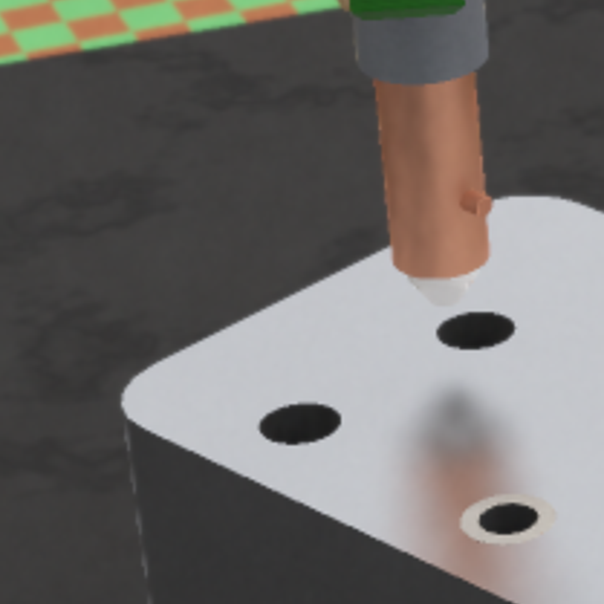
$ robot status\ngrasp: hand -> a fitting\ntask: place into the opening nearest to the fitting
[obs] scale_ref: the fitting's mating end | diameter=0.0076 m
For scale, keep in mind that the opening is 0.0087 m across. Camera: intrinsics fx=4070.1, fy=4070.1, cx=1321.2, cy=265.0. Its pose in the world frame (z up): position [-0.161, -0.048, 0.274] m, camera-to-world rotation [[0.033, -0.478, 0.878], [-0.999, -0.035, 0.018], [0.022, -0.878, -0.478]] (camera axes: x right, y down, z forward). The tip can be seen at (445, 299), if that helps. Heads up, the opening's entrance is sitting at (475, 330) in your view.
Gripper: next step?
Shift the fitting 3.0 mm to the right and 3.4 mm away from the viewer. Then slide it straight in.

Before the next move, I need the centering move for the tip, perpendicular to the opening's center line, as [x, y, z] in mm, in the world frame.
[4.0, -2.1, 0.0]

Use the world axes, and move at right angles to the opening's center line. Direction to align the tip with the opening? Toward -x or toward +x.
+x

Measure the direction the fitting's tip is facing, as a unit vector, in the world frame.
[0.00, 0.00, -1.00]

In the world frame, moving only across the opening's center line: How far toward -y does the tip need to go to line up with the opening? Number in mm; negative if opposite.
+2.1
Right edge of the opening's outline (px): (515, 327)
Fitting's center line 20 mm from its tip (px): (430, 138)
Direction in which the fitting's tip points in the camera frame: [-0.02, 0.88, 0.48]
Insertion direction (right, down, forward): [-0.02, 0.88, 0.48]
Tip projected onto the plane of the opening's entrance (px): (449, 347)
